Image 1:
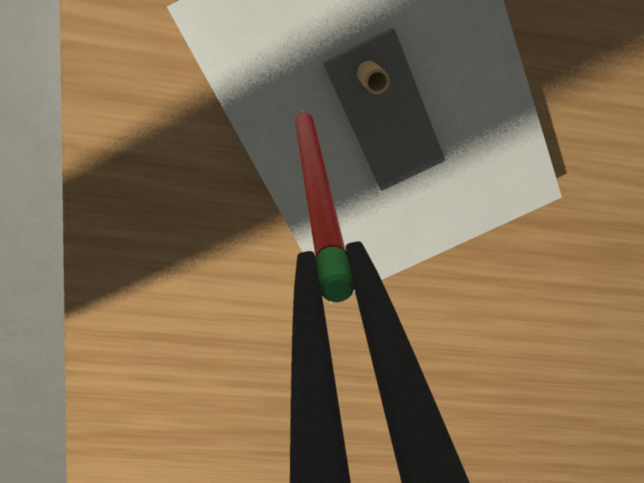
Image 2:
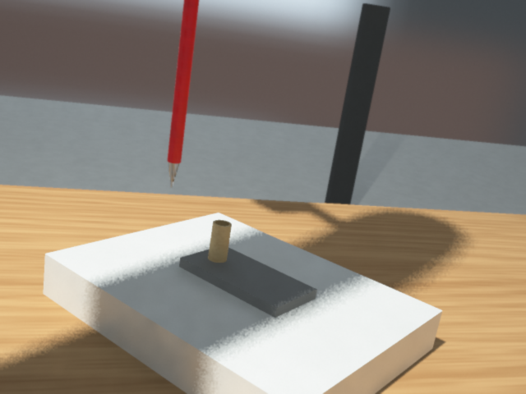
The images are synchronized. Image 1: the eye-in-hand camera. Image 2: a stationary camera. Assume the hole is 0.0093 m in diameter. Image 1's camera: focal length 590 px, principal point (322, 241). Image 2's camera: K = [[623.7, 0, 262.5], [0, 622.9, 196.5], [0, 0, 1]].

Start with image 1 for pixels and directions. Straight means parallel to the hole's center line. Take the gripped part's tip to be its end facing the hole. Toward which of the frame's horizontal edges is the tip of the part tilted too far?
Toward the top edge
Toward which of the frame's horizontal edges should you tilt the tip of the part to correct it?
Toward the bottom edge
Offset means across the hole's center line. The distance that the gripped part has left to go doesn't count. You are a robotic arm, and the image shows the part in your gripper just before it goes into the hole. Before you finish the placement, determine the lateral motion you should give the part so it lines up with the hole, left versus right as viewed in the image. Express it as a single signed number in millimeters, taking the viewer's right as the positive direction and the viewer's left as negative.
+39.0 mm
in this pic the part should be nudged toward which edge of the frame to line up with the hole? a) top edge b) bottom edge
a
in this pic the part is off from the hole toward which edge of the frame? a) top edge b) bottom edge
b
